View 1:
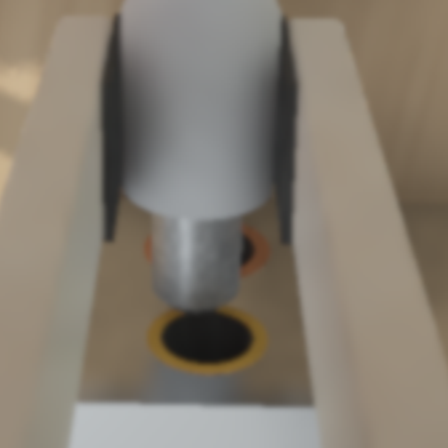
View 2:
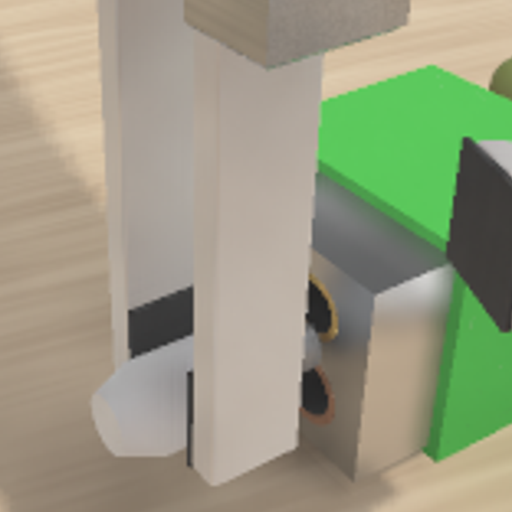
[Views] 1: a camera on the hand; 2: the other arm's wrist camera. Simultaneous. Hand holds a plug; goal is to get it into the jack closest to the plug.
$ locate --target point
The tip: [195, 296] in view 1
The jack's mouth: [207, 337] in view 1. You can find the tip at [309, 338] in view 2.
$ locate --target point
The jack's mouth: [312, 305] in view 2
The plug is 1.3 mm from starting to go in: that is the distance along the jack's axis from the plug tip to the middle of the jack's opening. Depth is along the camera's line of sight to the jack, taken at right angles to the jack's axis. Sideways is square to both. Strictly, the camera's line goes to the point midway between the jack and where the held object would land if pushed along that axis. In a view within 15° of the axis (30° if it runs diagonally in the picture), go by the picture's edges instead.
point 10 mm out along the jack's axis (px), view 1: [208, 254]
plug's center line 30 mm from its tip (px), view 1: [200, 40]
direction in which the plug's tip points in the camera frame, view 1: [-0.01, 0.94, 0.34]
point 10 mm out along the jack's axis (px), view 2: [265, 325]
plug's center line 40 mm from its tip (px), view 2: [107, 424]
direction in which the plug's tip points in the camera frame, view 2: [0.89, -0.27, 0.37]
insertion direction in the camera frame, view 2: [0.89, -0.28, 0.37]
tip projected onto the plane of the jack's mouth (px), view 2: [315, 335]
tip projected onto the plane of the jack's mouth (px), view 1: [195, 307]

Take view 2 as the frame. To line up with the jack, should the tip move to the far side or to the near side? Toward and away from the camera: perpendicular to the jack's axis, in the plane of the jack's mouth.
near side

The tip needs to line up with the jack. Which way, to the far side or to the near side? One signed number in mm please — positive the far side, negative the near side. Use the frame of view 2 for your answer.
-3
